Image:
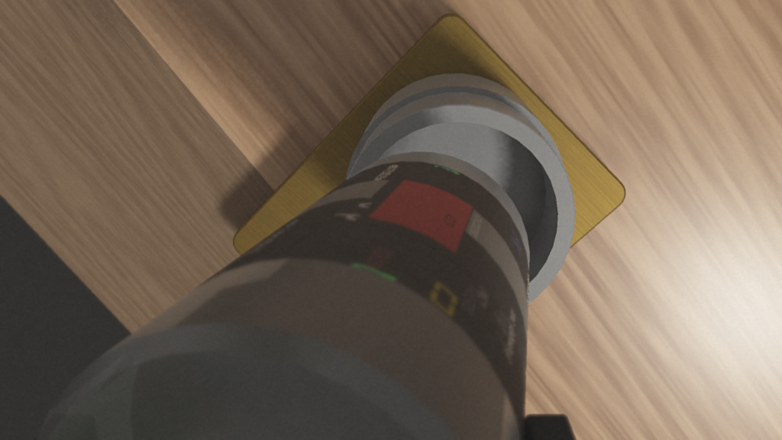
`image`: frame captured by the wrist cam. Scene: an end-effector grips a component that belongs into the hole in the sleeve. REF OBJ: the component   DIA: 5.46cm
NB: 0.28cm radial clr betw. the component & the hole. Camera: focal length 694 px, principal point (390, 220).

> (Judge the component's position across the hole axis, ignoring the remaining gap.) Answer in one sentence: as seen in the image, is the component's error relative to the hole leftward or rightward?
Its error is leftward.
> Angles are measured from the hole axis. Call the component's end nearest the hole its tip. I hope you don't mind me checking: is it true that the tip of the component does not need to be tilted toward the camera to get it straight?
No
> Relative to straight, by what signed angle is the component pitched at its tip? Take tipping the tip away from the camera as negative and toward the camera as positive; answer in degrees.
-3.7°
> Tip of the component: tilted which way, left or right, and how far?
7.5° to the right
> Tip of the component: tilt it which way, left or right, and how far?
7.5° to the left
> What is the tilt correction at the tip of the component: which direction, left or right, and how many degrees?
Left, 7.5°
